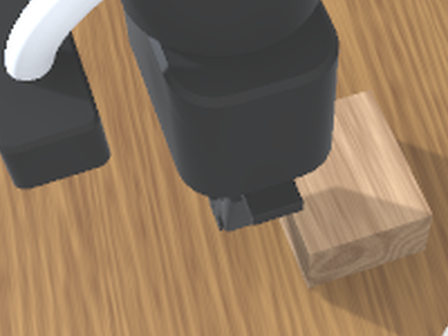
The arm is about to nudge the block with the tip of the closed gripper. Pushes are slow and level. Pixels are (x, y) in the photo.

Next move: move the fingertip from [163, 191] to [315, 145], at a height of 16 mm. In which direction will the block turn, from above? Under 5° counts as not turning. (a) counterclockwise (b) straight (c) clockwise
c
